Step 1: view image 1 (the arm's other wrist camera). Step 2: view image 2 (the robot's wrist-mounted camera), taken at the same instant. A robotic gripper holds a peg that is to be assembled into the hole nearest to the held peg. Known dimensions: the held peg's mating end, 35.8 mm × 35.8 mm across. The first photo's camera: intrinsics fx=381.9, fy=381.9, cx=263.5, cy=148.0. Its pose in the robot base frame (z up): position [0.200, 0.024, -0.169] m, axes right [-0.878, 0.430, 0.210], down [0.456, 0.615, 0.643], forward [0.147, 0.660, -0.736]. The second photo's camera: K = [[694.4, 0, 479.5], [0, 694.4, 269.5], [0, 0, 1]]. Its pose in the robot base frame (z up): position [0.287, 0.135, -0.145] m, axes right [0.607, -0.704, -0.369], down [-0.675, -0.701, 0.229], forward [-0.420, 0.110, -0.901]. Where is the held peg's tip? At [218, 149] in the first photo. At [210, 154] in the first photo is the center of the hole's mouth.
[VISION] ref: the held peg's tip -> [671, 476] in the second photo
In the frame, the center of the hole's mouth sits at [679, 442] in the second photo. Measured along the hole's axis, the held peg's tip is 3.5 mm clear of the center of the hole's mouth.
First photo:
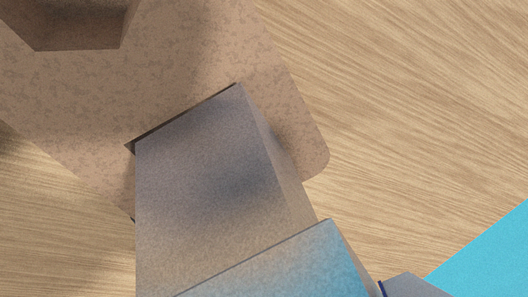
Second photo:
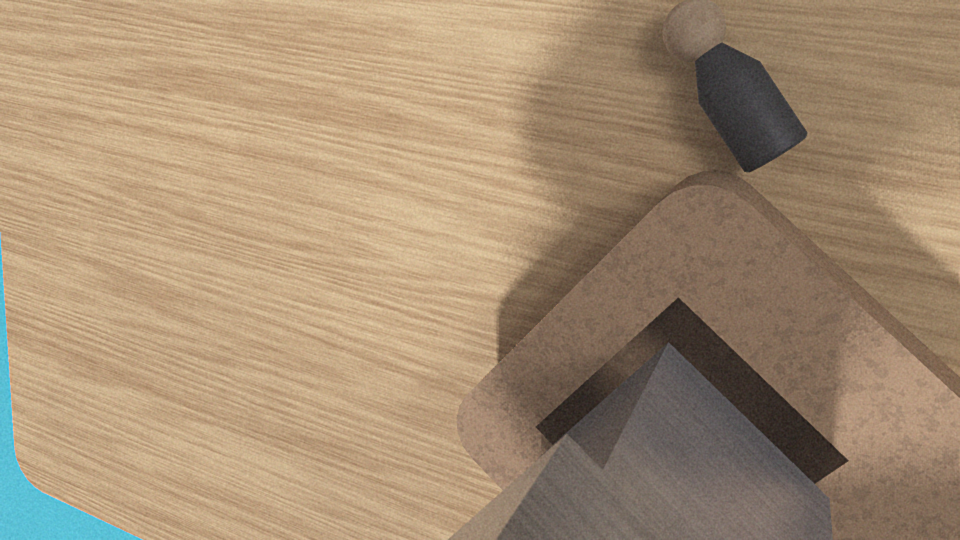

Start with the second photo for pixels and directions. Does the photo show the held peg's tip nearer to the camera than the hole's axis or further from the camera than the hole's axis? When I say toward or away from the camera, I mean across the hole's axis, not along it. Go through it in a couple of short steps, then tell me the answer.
The second photo: tip at [671, 476], hole at [679, 442]
The first photo: tip at [218, 149], hole at [210, 154]
Let g be the gap along the axis, d the offset away from the second photo's camera, and s the offset to the right in the second photo
s ≈ 0.0 mm
In the second photo it looks 6.2 mm out along the axis: 0.46 g + 0.89 d = 6.2
In the first photo it looks -1.0 mm out along the axis: 0.66 g - 0.63 d - 0.4 s = -1.0
Solving: g = 3.4 mm, d = 5.2 mm
So: further

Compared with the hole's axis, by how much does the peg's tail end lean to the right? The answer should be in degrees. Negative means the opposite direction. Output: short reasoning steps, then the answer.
Tip at [671, 476]
10 mm back along its center line: [661, 506]
If it were straight, that would be at [663, 506]
The difference has a component of 2.4 px to the left
At about 6.37 px/mm, that's 2.4 / 6.37 = 0.4 mm
Its tail end leans asin(0.4 / 10) = 2° that way, so its tip points to the right
So: -2

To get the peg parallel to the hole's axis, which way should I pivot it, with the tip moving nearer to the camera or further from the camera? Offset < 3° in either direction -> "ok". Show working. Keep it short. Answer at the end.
If it were straight, the peg would be seen about 30° from end-on
It's seen about 30° from end-on
Its tail end leans 30 - 30 = 0°
So: ok

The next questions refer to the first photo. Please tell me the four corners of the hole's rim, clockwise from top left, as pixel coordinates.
[123, 144], [232, 84], [284, 162], [193, 209]

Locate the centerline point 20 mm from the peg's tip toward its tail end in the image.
[229, 196]

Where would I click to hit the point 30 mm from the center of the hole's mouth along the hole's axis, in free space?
[222, 226]

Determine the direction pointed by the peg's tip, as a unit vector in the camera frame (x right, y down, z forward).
[-0.25, -0.65, 0.72]

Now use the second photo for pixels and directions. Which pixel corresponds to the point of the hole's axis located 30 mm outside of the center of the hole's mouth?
[656, 537]

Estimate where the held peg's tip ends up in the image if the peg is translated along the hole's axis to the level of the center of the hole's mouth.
[673, 467]

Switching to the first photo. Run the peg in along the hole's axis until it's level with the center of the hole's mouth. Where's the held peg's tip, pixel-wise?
[217, 143]

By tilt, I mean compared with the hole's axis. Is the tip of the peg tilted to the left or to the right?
The tip is tilted to the left.

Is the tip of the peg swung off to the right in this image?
No.
